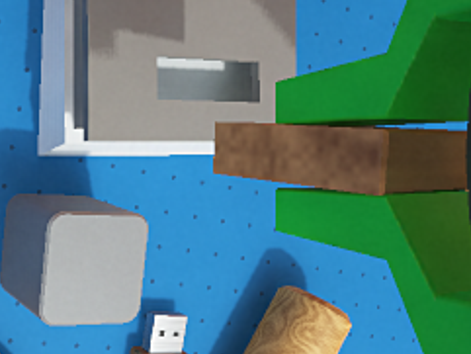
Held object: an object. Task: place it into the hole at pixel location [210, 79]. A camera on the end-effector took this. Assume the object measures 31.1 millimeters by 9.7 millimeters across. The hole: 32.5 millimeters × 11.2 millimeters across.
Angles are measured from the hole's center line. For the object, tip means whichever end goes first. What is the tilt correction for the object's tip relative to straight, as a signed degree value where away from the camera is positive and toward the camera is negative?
+7°

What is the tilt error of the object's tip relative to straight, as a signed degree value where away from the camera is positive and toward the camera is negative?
-7°

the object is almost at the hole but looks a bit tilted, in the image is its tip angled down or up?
its tip is angled up.

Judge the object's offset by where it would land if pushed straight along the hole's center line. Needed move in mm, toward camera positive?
-18 mm

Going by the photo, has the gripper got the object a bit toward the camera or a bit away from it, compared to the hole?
A bit toward the camera, 18 mm.

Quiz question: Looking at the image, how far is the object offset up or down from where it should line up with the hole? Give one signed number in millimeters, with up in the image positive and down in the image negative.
-17 mm

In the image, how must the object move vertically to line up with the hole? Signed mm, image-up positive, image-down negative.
+17 mm
